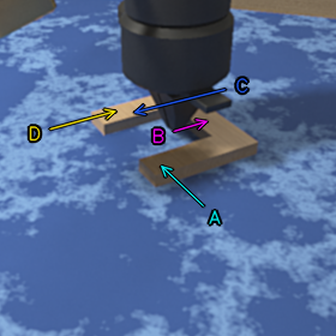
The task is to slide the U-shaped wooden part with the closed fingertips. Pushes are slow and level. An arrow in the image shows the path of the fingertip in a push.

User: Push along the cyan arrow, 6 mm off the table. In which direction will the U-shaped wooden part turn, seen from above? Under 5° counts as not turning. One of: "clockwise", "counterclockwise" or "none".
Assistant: clockwise
